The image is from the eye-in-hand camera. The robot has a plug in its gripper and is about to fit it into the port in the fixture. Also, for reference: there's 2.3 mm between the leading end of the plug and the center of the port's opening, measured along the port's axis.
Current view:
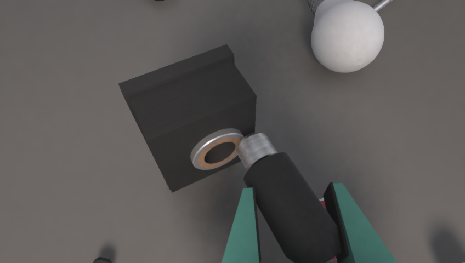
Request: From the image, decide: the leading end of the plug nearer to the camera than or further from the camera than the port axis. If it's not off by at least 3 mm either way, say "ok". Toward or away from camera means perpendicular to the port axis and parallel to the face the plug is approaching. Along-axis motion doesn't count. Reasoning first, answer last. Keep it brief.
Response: Leading end at (249, 140), port at (220, 152)
Gap along the axis ≈ 2.3 mm
Pushed straight in, it lands at (246, 136)
Its miss has a component of 0.9 px nearer to the camera
Scale that way ≈ 1.17 px/mm
Offset = 0.9 / 1.17 = 0.8 mm
Final answer: ok
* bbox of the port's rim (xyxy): [204, 141, 235, 163]
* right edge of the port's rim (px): (234, 144)
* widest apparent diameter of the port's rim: 35 px
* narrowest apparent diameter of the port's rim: 16 px
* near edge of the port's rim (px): (215, 145)
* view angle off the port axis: 62 degrees
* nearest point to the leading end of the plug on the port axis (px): (222, 157)
